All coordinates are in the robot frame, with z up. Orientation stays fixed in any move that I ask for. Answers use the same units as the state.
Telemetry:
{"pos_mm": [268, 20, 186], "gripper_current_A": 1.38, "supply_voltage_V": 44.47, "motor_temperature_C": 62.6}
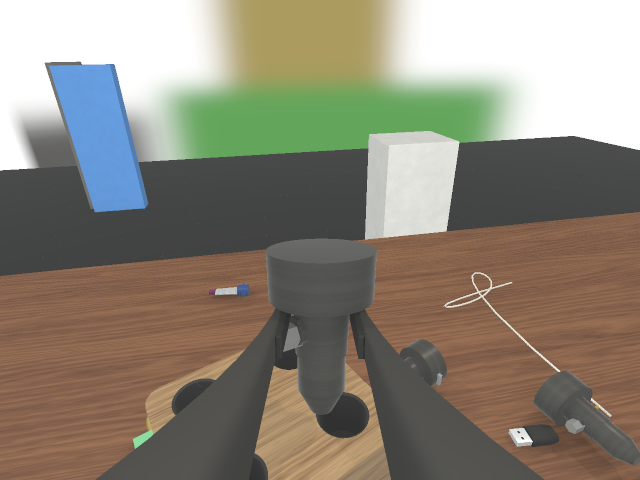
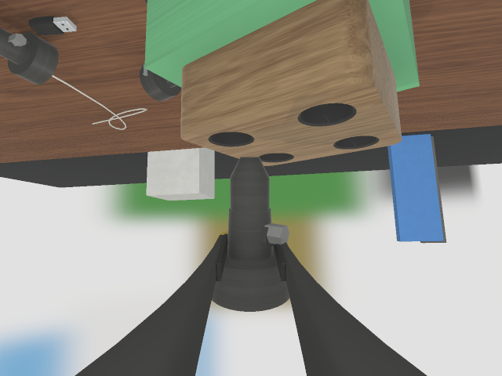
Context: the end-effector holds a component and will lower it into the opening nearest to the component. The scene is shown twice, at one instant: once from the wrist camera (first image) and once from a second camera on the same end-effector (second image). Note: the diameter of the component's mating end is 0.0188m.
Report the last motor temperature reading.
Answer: 62.6 C
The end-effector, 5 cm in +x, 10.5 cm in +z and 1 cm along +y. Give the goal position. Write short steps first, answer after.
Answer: Now at [268, 20, 186]
Move by [50, 10, 105]
x: 268 + 50 = 318
y: 20 + 10 = 30
z: 186 + 105 = 291
Answer: [318, 30, 291]
